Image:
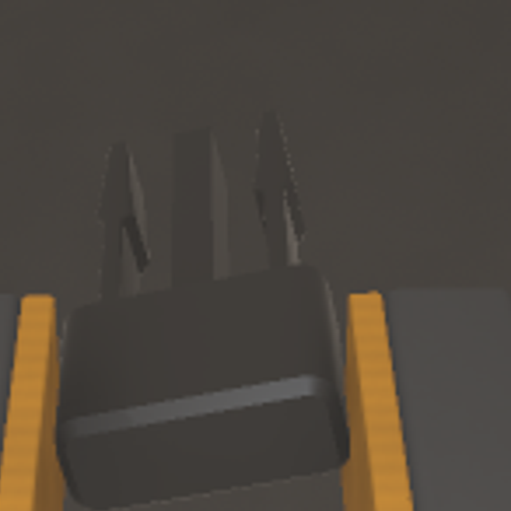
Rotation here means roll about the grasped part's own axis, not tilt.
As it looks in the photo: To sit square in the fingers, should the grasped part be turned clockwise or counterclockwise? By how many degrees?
clockwise, 13 degrees
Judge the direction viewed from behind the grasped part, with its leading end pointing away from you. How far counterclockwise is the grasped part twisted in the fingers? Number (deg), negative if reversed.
13
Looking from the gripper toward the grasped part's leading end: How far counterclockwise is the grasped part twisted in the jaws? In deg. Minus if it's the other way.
13
